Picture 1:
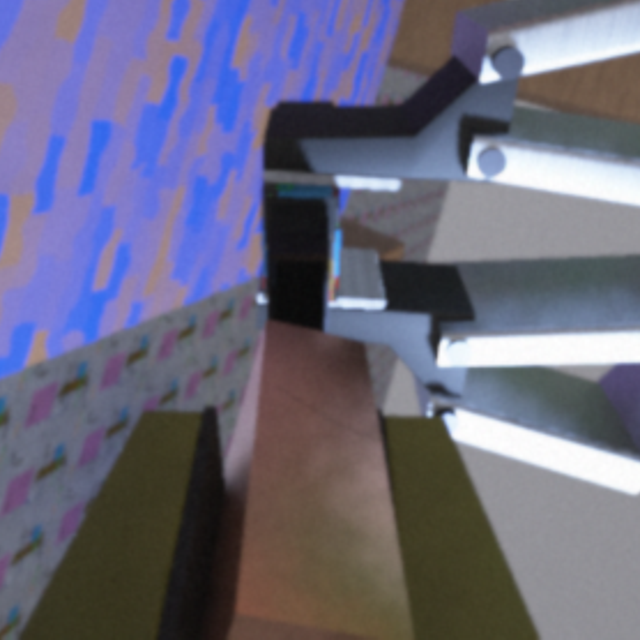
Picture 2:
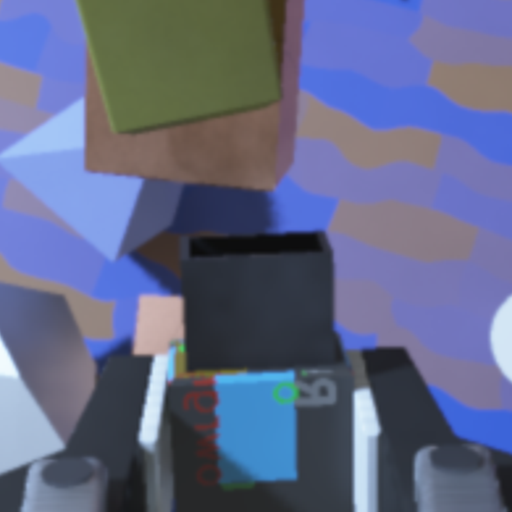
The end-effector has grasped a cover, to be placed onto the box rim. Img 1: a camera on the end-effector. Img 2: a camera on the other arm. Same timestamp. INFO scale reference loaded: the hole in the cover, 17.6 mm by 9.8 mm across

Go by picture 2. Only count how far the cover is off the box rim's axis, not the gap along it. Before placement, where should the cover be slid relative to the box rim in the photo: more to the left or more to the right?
It should be slid more to the right.

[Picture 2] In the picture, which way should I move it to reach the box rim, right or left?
right

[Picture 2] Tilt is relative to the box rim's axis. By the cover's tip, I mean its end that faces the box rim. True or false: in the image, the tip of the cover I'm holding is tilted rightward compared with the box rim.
False

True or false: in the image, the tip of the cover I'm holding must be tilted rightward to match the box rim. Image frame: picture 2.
True

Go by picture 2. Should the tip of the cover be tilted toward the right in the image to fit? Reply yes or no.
yes
